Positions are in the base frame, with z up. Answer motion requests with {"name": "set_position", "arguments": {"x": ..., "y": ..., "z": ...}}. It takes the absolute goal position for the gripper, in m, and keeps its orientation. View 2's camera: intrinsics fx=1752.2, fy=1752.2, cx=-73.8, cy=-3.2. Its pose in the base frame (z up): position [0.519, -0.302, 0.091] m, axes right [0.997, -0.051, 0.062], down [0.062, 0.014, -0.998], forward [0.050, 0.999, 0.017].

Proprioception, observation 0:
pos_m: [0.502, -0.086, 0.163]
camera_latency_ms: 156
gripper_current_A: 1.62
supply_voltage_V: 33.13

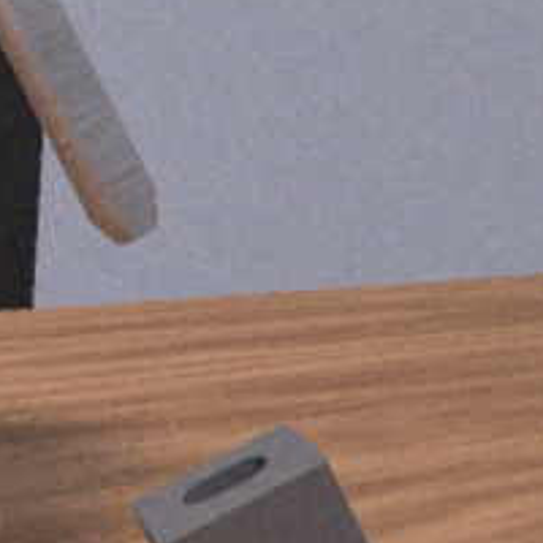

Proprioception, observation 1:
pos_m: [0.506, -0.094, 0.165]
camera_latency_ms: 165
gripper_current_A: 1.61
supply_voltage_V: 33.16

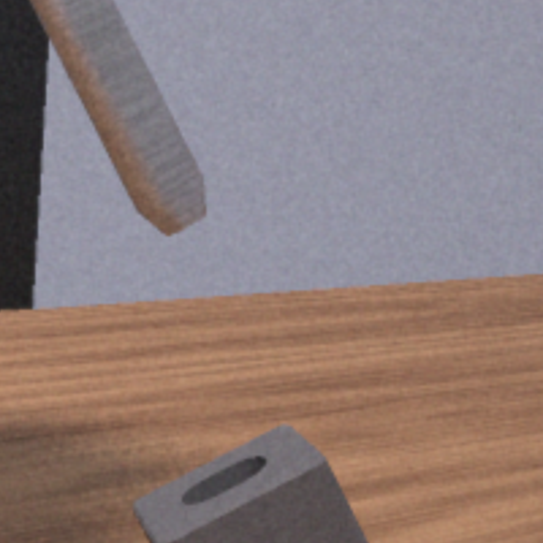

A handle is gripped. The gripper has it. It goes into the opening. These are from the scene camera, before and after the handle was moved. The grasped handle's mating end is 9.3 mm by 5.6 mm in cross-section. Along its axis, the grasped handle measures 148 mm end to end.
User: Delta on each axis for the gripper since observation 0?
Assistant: [0.004, -0.008, 0.002]
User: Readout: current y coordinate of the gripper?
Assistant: -0.094 m
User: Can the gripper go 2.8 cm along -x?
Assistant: {"name": "set_position", "arguments": {"x": 0.478, "y": -0.094, "z": 0.165}}
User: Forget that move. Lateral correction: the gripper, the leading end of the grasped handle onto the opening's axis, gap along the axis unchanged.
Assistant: {"name": "set_position", "arguments": {"x": 0.497, "y": -0.102, "z": 0.160}}
